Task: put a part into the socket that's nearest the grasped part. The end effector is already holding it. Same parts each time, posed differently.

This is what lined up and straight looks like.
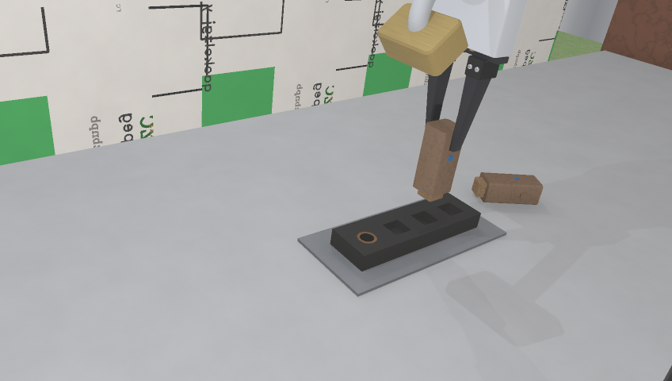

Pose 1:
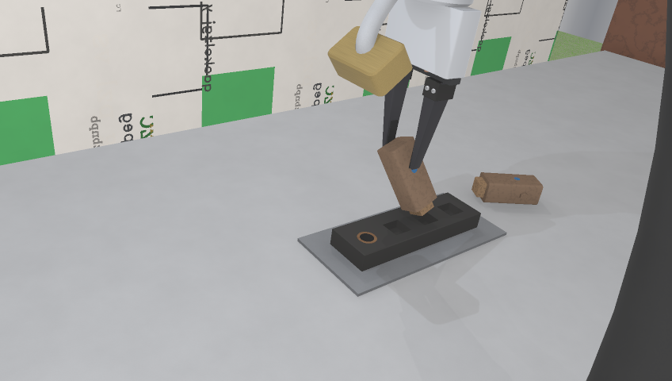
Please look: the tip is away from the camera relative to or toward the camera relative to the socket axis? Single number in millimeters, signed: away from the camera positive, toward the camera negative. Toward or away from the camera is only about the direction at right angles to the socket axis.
-2.6
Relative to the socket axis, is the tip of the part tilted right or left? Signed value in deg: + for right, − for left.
+31.2
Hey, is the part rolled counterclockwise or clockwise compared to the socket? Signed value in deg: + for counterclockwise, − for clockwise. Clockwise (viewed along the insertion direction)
0.0
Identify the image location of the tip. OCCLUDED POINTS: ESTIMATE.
(422, 210)
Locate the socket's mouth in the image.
(424, 217)
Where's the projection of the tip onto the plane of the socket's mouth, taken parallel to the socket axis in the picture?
(420, 218)
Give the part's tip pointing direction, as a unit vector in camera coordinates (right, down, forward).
[0.39, 0.86, 0.33]

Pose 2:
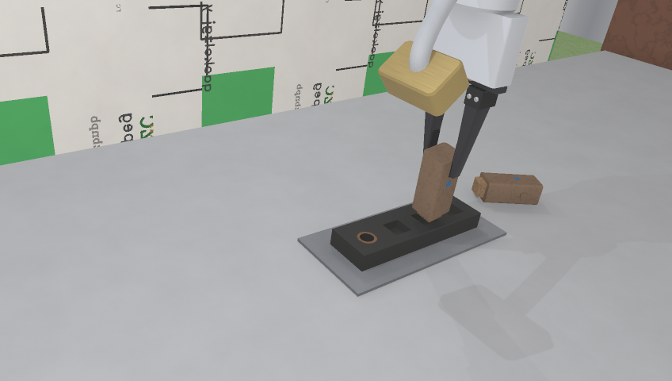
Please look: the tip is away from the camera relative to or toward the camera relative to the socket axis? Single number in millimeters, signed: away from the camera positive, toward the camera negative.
-0.4
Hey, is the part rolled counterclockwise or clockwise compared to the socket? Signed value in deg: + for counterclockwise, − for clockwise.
+1.2
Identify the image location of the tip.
(429, 215)
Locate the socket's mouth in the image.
(424, 217)
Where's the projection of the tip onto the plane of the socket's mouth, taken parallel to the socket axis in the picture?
(428, 218)
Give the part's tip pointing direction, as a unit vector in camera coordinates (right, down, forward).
[-0.08, 0.79, 0.61]

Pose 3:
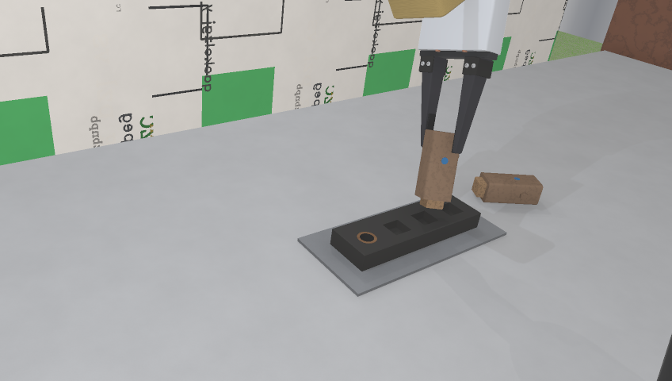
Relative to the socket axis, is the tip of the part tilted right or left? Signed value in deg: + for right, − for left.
+3.6
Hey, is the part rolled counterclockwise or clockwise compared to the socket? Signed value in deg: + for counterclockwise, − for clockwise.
-26.9
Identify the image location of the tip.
(431, 206)
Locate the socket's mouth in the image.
(424, 217)
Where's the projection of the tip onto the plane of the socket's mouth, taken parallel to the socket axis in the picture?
(428, 218)
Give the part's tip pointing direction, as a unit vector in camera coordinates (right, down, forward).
[-0.14, 0.98, 0.14]

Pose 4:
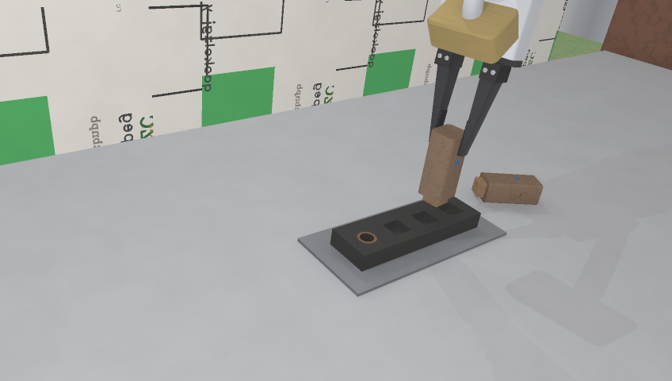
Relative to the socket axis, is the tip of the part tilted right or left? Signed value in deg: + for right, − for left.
0.0
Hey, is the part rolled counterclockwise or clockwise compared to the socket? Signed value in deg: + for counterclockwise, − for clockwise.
+7.9
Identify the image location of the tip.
(434, 201)
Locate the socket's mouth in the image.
(424, 217)
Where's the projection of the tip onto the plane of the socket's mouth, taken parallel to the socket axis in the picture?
(430, 218)
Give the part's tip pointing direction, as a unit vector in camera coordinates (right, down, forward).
[-0.12, 0.87, 0.49]

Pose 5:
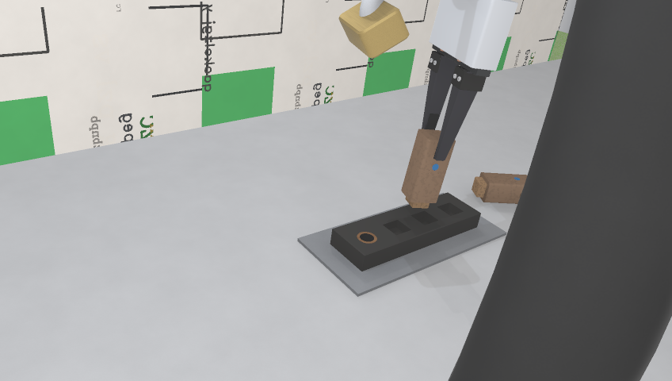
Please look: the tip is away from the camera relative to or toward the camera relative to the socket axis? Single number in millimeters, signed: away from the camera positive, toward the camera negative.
+3.5
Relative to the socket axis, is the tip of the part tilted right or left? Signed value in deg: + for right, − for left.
-3.6
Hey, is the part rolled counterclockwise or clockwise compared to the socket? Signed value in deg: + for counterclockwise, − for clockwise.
-19.9
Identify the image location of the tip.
(416, 203)
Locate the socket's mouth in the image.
(424, 217)
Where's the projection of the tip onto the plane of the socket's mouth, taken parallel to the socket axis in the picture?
(414, 213)
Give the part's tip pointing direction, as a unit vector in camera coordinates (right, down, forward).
[-0.19, 0.87, 0.44]

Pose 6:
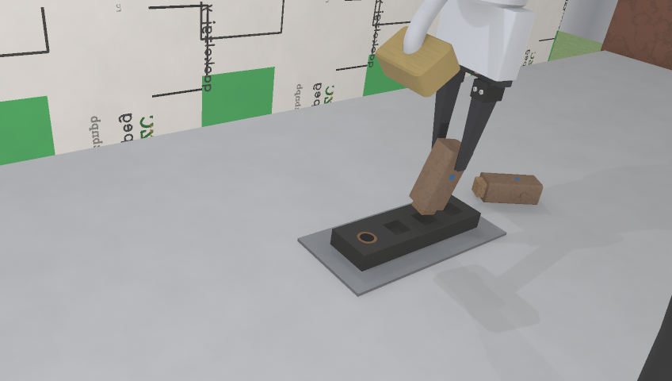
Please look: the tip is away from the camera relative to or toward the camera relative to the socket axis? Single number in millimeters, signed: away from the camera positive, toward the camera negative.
+1.3
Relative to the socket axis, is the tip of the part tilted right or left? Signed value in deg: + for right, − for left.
-12.6
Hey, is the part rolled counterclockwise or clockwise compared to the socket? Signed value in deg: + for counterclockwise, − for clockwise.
-5.7
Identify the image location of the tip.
(422, 209)
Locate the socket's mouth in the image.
(424, 217)
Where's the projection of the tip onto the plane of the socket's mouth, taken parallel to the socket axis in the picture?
(421, 216)
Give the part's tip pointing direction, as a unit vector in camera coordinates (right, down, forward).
[-0.34, 0.82, 0.47]

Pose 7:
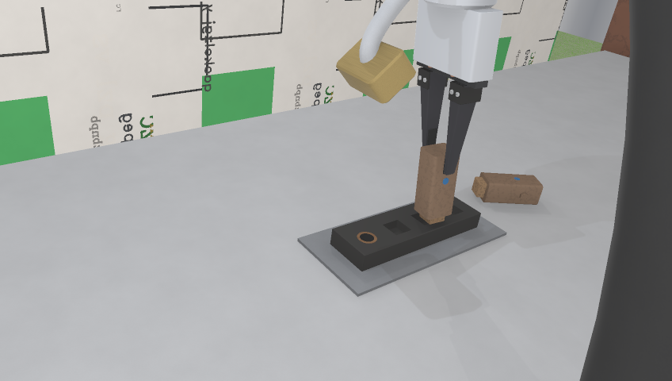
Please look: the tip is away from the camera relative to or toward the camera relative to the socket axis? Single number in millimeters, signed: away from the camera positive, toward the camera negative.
-1.5
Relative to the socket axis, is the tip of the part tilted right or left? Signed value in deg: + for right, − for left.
+5.5
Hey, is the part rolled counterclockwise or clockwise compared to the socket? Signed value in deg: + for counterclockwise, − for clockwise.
-10.5
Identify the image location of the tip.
(431, 218)
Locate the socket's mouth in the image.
(424, 217)
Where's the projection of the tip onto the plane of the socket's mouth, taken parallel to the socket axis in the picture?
(431, 220)
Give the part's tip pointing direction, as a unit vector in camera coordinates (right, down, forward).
[-0.03, 0.89, 0.46]
